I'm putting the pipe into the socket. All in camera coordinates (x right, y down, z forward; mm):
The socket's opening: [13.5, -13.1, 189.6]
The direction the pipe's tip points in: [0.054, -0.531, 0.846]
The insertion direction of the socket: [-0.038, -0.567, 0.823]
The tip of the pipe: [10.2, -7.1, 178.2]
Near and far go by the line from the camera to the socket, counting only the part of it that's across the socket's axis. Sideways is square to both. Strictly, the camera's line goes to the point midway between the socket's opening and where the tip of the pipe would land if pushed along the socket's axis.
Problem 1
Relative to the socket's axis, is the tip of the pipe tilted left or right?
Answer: Right

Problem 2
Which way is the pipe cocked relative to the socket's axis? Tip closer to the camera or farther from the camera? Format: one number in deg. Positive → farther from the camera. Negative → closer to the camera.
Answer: 3.3

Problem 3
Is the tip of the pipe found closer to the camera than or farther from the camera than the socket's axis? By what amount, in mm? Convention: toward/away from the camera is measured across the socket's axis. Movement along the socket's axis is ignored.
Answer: Closer, 2.2 mm

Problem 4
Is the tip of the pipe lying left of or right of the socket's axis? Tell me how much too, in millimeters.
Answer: Left, 3.4 mm
